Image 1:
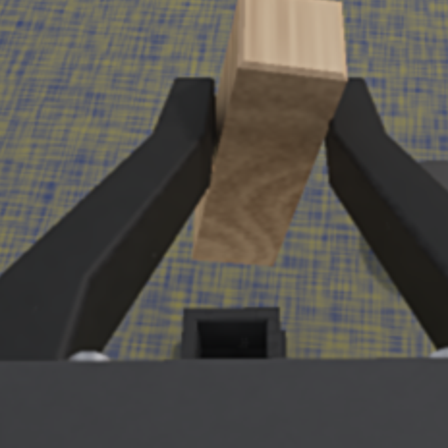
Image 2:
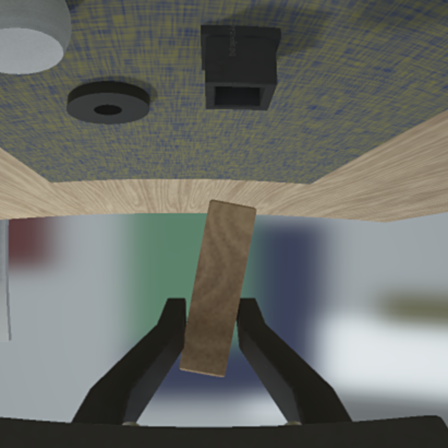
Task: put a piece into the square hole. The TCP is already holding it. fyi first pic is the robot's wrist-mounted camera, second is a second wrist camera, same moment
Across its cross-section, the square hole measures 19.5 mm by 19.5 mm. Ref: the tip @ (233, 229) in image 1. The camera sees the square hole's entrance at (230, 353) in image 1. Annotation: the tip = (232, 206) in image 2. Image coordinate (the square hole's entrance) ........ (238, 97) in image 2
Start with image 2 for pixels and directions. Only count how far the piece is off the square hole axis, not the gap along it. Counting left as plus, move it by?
-2.8 mm
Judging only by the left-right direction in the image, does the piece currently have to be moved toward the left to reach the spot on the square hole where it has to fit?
No
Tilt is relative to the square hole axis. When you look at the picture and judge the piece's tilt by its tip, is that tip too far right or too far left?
The tip is too far right.
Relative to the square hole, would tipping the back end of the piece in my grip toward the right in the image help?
Yes
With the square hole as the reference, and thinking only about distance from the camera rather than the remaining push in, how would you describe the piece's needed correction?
Closer to the camera
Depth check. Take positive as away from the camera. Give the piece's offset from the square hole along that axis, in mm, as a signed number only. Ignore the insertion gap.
+13.5
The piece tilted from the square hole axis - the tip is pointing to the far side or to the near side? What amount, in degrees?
0 deg
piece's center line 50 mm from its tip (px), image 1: (271, 102)
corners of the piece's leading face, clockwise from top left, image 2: (212, 199), (254, 207), (250, 212), (212, 205)
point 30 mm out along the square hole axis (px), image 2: (239, 165)
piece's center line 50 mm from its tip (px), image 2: (210, 321)
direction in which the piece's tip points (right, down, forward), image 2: [0.19, -0.98, -0.12]
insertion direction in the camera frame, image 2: [0.00, -0.99, -0.12]
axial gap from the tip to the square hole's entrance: 44.4 mm
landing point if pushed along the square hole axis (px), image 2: (232, 109)
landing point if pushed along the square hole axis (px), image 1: (238, 307)
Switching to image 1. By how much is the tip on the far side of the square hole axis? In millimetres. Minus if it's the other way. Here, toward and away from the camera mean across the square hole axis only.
13.4
